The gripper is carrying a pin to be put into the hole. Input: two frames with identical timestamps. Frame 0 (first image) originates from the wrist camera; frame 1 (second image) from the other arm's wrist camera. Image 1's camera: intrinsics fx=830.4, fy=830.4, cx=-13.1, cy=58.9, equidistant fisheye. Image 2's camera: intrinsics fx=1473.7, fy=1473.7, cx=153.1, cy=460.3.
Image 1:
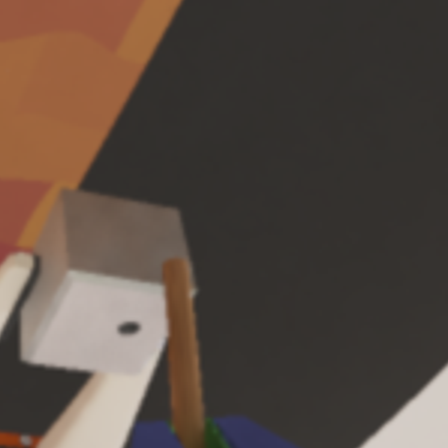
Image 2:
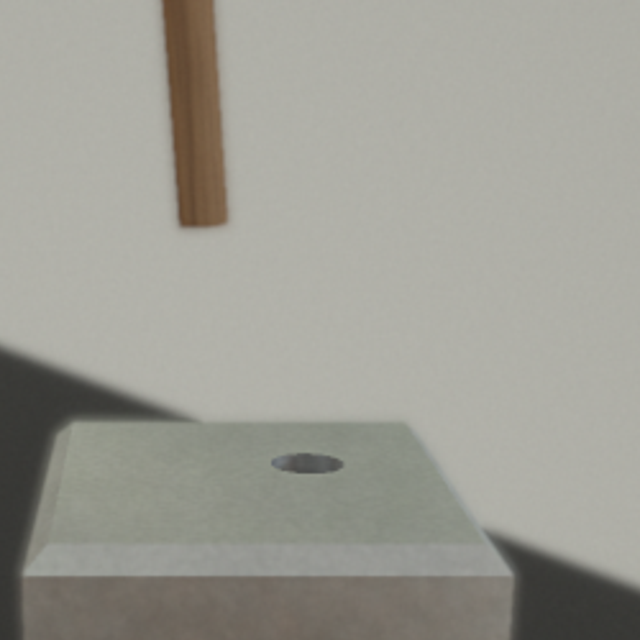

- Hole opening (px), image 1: [128, 328]
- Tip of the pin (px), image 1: [175, 266]
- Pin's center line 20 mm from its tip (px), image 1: [181, 339]
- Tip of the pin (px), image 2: [203, 225]
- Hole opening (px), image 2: [307, 463]
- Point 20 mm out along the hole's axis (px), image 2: [314, 229]
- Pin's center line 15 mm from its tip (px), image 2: [193, 85]
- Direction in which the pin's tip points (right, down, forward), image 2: [0.08, 0.95, 0.30]
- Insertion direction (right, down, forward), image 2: [0.00, 0.96, 0.27]
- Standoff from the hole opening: 15.4 mm
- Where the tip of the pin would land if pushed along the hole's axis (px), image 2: [202, 362]
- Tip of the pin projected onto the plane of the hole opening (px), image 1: [164, 217]
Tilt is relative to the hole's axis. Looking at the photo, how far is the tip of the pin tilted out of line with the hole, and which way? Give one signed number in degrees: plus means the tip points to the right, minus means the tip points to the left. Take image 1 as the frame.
5°
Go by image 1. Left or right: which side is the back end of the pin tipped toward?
Left
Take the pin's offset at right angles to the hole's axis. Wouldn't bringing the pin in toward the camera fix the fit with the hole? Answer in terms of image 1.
No
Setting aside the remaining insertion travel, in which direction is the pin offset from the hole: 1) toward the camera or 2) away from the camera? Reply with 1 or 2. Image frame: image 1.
1
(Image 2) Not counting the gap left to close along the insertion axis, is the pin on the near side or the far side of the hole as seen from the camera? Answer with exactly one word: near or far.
far
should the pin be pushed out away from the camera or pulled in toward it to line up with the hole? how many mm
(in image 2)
pulled in toward the camera, 40.6 mm
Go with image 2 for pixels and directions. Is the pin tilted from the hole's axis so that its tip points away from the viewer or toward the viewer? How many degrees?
2 deg away
